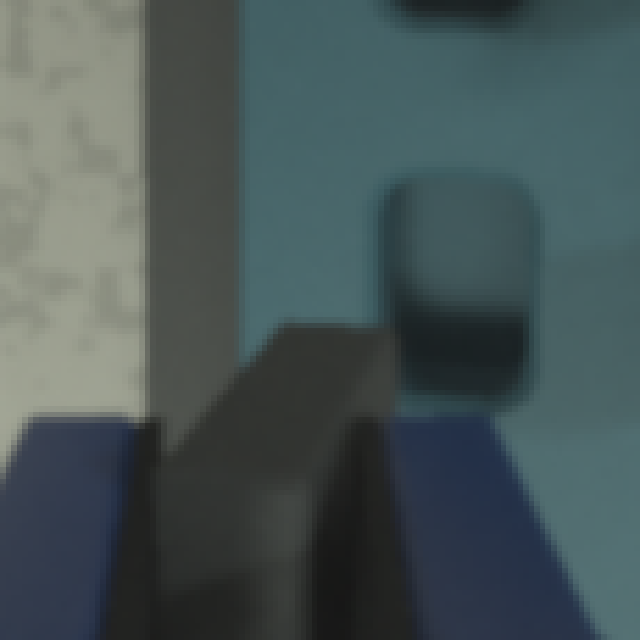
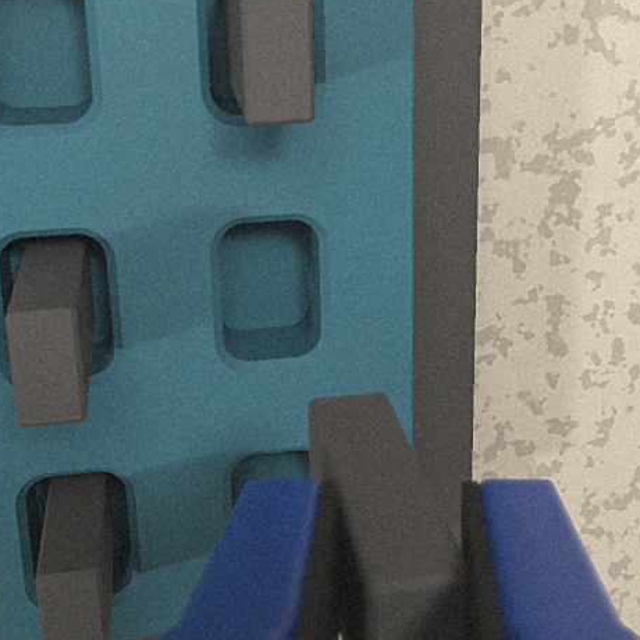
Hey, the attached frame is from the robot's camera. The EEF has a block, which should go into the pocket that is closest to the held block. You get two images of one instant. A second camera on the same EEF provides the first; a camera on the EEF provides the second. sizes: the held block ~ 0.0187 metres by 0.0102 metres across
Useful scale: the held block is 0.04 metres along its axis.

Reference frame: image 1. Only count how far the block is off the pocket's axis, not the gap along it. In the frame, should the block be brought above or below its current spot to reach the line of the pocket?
Below
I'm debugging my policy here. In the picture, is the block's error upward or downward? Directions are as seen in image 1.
Upward
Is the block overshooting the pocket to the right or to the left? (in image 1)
left
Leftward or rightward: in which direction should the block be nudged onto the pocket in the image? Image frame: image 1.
Rightward
